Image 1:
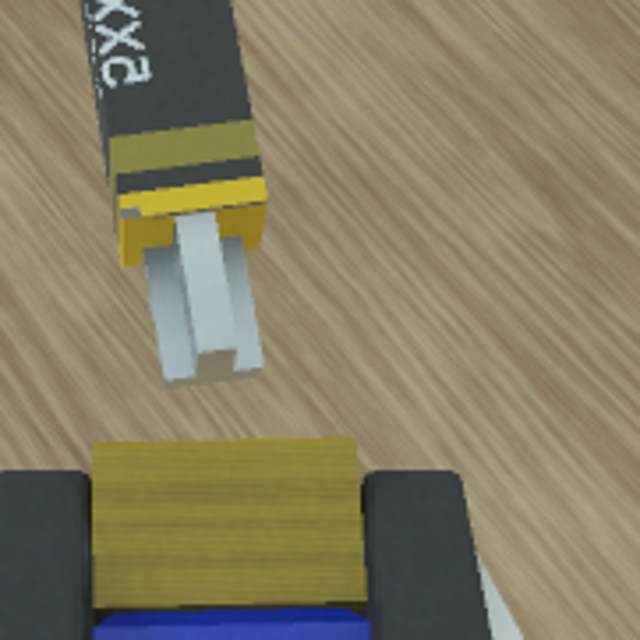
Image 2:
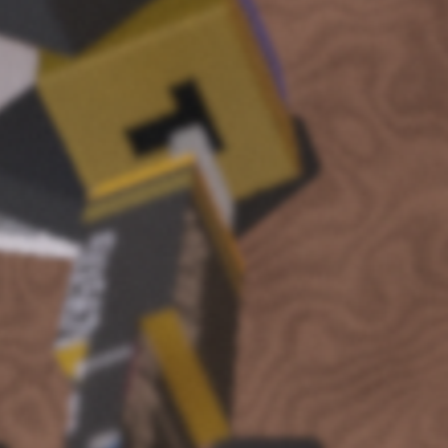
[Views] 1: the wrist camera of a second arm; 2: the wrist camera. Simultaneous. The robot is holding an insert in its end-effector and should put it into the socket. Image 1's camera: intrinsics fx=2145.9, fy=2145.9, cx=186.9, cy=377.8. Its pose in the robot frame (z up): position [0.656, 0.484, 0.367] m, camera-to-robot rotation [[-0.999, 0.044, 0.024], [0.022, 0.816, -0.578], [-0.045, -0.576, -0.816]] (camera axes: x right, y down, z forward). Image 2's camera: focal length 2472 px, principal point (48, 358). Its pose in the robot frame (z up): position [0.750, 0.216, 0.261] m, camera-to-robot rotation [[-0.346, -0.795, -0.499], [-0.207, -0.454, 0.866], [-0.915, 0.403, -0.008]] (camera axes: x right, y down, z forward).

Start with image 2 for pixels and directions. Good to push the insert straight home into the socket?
No. Swing the insert's back end 5° right and 6° away from the camera, pivoting on its tip. Then slide it straight in.
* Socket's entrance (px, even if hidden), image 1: (219, 482)
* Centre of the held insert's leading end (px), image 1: (215, 367)
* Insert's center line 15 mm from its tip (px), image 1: (182, 174)
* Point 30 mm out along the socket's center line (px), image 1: (204, 101)
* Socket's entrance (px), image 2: (169, 129)
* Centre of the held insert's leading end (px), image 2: (175, 177)
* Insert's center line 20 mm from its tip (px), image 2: (160, 280)
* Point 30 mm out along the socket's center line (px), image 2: (186, 312)
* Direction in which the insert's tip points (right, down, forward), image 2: [0.10, -0.45, 0.89]
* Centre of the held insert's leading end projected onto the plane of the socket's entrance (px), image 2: (170, 130)
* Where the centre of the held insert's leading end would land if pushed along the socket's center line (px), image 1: (220, 482)
